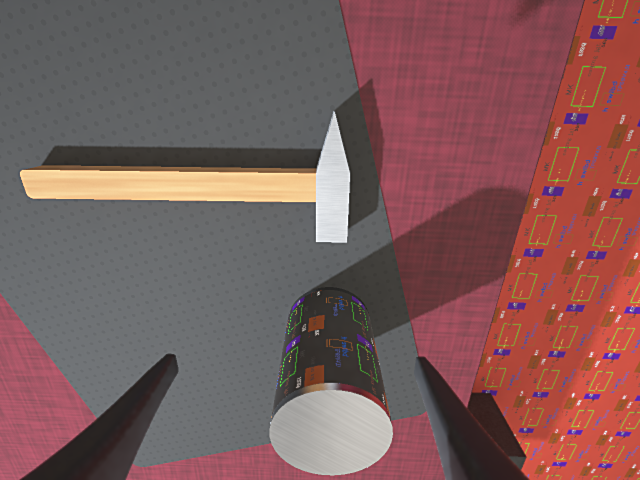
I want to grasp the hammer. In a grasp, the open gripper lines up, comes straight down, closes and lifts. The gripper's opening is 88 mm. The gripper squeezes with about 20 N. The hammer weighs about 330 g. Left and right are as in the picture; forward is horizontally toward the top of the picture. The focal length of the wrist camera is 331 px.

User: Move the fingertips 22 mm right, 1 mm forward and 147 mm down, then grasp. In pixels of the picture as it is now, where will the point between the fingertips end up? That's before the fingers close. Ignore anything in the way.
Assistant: (338, 223)

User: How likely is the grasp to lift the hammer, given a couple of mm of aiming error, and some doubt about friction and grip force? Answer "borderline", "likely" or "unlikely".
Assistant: likely

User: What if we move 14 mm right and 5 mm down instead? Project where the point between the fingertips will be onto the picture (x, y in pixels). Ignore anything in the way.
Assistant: (332, 354)

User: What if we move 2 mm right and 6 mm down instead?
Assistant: (301, 353)
